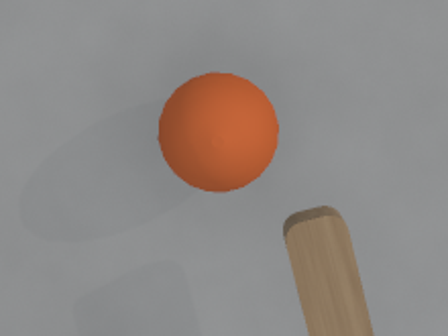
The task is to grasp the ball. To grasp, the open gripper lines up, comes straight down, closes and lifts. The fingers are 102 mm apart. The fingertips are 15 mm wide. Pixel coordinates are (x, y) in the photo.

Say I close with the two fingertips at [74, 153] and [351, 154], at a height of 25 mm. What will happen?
It's held firmly, and lifts cleanly.
